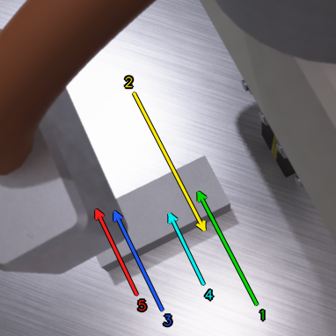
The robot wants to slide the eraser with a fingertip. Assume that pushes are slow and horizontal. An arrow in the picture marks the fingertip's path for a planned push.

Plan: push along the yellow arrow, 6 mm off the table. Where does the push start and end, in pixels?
From (134, 93) to (203, 229)

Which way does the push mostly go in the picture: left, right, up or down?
down

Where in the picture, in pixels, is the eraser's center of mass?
(156, 213)

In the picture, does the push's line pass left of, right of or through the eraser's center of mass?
Right of it

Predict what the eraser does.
It slides, and turns clockwise by about 60° (seen from above).
